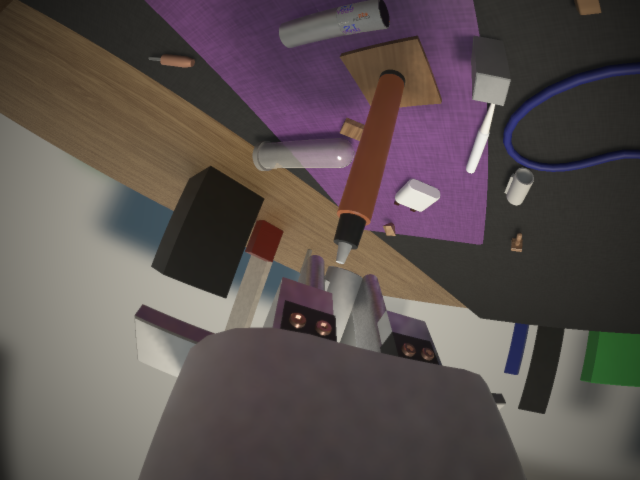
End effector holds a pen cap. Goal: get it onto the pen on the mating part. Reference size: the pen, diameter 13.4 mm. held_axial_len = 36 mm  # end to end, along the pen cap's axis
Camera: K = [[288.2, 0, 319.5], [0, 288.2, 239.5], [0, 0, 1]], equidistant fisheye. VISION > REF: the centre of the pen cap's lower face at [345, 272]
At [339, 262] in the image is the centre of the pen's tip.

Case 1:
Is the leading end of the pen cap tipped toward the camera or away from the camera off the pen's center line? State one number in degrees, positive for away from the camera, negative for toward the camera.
-2

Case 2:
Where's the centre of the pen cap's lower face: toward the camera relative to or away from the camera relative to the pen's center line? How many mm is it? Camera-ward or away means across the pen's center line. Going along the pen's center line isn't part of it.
Unclear from this view: probably between 2.0 mm away and 12.0 mm away. I'd look again from closer, or from another side.

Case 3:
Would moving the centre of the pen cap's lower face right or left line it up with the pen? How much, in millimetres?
Left, 3.9 mm

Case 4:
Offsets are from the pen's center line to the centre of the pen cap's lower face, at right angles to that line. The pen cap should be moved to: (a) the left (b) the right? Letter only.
a

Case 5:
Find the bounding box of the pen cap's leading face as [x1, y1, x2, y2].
[328, 265, 362, 278]

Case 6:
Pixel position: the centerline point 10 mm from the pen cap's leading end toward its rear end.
[338, 291]

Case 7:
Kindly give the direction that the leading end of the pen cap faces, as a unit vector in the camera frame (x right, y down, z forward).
[0.35, -0.91, 0.23]

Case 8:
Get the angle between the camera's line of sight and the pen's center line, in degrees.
78°

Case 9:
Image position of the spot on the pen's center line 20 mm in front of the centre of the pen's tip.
[327, 303]

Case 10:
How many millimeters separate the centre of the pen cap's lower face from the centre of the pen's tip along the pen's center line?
2.3 mm

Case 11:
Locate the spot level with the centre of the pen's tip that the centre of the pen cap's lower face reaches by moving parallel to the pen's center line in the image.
[346, 268]
